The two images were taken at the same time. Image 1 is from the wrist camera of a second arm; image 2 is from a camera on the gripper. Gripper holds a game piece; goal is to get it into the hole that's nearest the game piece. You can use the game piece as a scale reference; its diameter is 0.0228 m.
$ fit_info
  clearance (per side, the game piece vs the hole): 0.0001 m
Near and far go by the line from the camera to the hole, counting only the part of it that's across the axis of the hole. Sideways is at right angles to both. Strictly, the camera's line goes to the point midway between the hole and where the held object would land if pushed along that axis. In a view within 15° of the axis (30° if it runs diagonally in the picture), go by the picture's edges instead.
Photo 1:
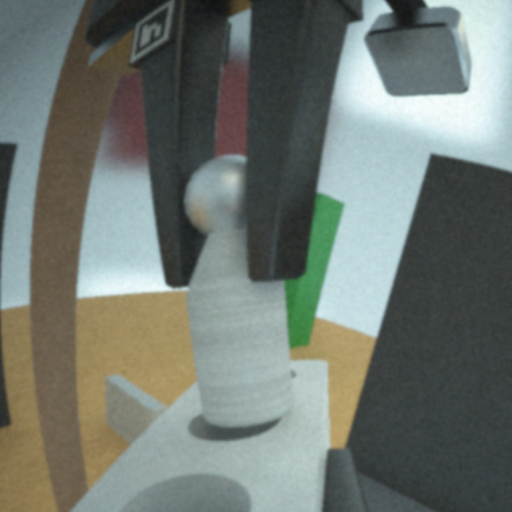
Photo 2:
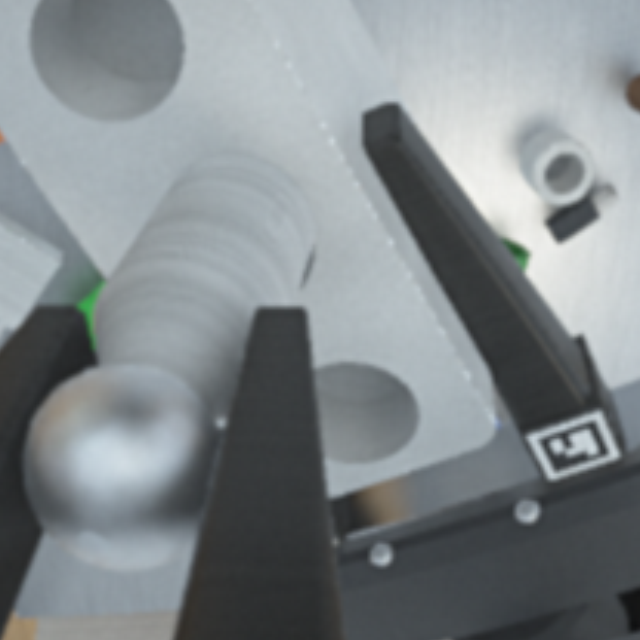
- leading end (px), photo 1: (248, 410)
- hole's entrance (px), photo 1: (234, 420)
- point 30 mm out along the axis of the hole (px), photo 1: (221, 294)
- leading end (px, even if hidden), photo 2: (239, 222)
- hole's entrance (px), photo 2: (238, 249)
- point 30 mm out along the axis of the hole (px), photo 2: (196, 372)
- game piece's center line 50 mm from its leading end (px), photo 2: (131, 453)
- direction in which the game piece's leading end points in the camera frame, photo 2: [0.07, -0.53, 0.85]
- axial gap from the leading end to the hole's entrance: 0.7 mm
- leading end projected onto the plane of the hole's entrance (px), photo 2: (239, 220)
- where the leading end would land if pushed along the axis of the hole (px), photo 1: (249, 413)
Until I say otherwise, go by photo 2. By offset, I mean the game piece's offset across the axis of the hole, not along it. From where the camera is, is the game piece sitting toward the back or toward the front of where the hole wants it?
front
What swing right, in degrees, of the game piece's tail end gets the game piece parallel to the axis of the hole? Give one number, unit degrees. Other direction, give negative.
3.1
